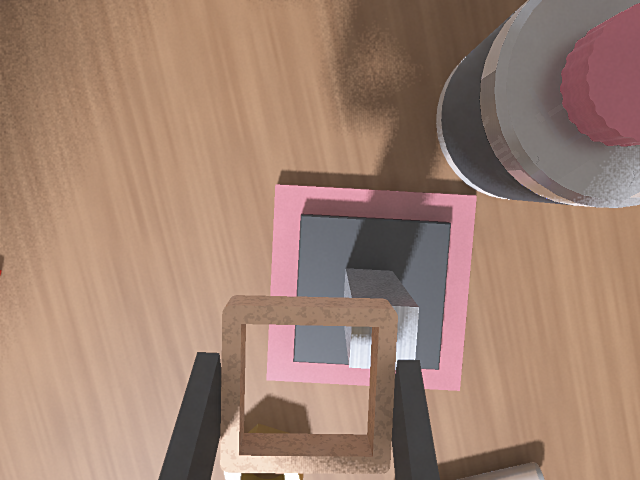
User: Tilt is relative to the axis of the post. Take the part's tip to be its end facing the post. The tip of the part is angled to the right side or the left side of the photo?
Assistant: It is angled to the left side.

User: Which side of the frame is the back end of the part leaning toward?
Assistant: Right

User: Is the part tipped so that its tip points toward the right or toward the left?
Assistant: Its tip points toward the left.

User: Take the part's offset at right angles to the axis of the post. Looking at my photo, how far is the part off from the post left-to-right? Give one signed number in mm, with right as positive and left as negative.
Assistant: -18 mm

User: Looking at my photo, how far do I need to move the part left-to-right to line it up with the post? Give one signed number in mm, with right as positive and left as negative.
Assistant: +18 mm
